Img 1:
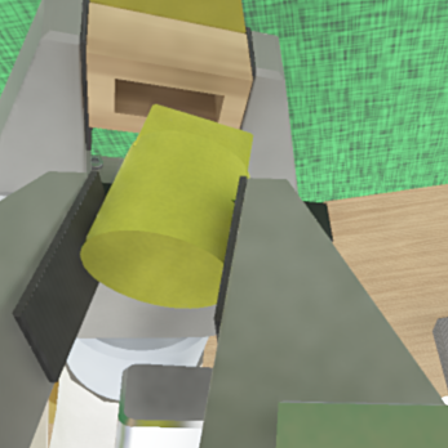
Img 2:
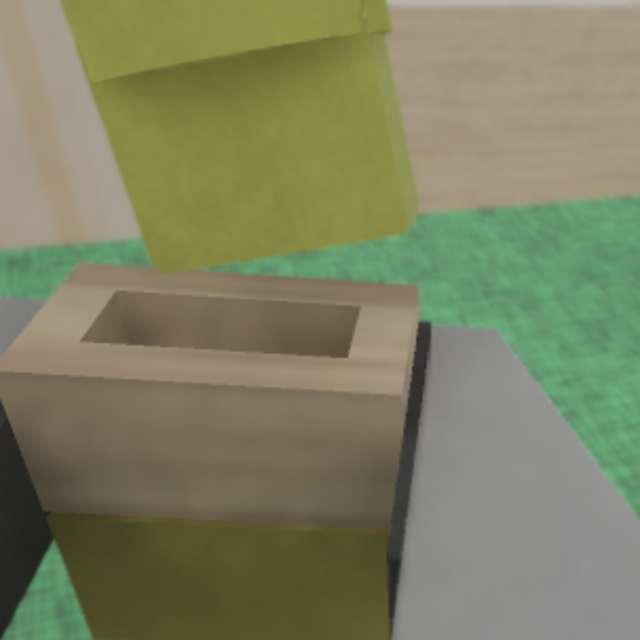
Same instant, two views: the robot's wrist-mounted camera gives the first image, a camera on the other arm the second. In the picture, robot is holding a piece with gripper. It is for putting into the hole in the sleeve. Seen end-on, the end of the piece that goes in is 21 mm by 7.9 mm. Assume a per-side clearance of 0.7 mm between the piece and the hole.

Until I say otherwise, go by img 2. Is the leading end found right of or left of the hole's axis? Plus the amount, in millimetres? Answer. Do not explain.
right, 6 mm
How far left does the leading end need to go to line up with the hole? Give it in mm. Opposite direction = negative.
6
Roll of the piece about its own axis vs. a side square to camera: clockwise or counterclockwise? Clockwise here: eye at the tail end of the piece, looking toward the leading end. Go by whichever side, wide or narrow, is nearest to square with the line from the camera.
clockwise
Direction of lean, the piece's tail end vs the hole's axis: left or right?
left
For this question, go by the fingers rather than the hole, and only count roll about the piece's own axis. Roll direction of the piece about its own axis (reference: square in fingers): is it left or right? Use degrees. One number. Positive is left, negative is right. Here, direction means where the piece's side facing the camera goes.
16
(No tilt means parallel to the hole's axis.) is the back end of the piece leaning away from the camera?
yes
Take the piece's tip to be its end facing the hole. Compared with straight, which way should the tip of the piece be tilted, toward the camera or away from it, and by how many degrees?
Away from the camera, 18°
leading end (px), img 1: (201, 134)
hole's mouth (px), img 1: (169, 104)
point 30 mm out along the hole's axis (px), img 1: (173, 216)
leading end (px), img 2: (293, 245)
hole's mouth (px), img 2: (227, 323)
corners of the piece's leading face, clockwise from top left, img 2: (163, 274), (195, 255), (416, 218), (404, 233)
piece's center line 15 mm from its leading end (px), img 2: (238, 44)
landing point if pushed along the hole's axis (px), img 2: (301, 327)
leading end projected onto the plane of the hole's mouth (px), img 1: (199, 108)
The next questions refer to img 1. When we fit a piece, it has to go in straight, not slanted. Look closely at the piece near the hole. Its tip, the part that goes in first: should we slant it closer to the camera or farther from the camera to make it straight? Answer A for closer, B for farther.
A
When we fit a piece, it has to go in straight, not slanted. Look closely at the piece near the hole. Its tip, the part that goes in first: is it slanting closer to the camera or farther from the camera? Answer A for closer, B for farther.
B
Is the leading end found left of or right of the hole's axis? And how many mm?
right, 6 mm
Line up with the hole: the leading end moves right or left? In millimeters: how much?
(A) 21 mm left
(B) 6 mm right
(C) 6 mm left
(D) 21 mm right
C
